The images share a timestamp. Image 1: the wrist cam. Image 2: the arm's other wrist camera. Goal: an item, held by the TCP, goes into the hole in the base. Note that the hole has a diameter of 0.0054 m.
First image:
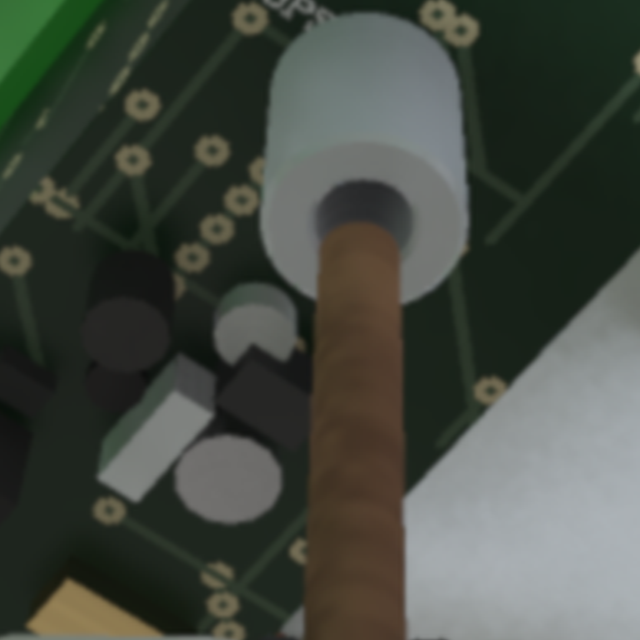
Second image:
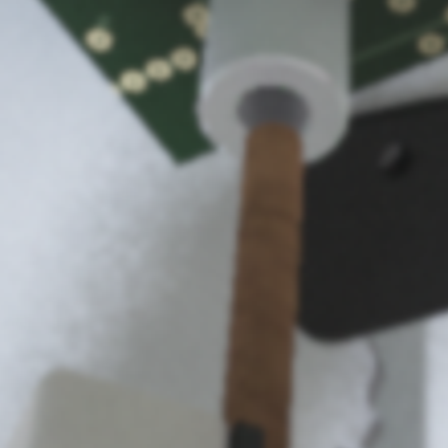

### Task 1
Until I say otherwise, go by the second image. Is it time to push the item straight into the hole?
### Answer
Yes. It's lined up and straight, so slide it straight in.
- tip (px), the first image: (359, 257)
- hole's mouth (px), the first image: (364, 226)
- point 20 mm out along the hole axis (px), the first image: (362, 457)
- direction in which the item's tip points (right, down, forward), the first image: [0.02, -0.39, 0.92]
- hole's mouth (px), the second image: (272, 116)
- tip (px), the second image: (274, 144)
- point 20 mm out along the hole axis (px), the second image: (258, 323)
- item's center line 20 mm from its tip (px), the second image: (259, 362)
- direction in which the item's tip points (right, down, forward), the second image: [0.06, -0.56, 0.83]
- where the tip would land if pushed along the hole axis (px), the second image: (275, 116)
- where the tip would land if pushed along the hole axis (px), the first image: (359, 226)

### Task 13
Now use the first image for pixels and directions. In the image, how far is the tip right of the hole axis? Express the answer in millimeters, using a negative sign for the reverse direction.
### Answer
0
